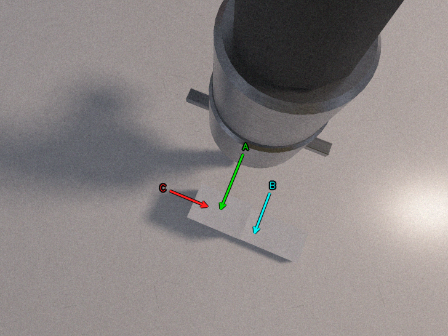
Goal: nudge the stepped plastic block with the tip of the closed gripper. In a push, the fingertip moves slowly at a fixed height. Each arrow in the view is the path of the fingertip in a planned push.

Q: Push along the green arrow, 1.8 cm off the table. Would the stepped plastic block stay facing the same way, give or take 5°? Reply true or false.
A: false
